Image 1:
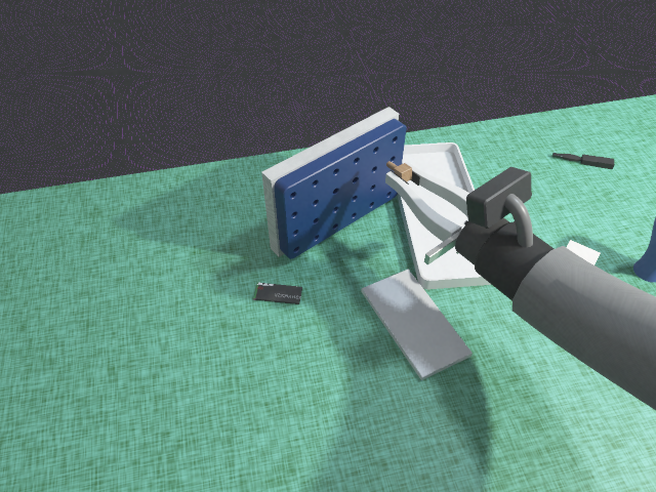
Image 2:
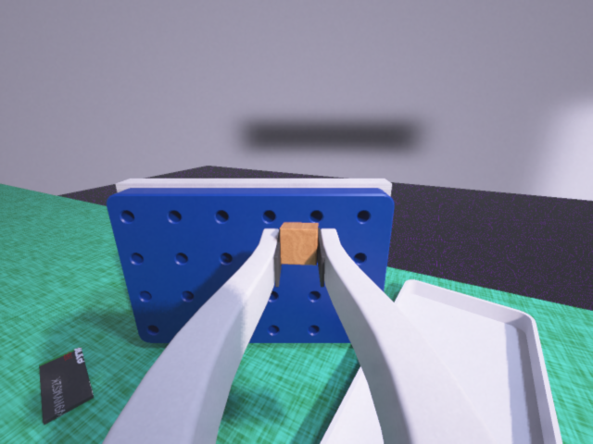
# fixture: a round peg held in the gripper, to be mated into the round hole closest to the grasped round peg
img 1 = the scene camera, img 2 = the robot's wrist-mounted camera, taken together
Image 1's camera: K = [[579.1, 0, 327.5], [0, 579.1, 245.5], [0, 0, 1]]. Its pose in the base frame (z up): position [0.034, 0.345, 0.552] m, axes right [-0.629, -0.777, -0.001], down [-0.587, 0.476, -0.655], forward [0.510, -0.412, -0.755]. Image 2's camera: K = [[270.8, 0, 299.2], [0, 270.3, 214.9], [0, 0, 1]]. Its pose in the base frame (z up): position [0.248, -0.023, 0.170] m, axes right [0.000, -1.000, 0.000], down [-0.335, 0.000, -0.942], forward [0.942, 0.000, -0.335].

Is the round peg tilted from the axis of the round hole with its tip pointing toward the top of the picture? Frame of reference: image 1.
no
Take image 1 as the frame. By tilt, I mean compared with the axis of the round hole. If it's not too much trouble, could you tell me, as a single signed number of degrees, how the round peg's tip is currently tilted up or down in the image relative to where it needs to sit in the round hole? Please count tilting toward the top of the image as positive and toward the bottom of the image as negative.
-2°
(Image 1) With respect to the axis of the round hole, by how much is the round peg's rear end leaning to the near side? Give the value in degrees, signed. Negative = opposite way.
11
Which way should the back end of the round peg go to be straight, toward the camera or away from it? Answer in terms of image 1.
Away from the camera, by 11°.
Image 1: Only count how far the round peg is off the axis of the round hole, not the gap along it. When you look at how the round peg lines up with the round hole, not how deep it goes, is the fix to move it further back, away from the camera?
Yes
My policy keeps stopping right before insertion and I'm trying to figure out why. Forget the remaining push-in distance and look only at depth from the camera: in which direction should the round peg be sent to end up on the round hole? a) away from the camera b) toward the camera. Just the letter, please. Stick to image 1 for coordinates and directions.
a
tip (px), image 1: (387, 163)
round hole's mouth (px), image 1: (375, 150)
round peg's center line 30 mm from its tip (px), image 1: (404, 174)
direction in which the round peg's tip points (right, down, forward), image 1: [-0.55, -0.51, 0.67]
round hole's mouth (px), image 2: (316, 216)
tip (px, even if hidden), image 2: (304, 228)
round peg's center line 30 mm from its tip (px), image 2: (299, 243)
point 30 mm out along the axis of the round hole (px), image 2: (319, 235)
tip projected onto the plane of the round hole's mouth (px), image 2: (303, 212)
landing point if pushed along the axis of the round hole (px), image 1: (370, 150)
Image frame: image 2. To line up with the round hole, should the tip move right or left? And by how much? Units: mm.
right, 7.7 mm
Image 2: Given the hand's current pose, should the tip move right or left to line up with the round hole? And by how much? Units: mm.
right, 7.7 mm
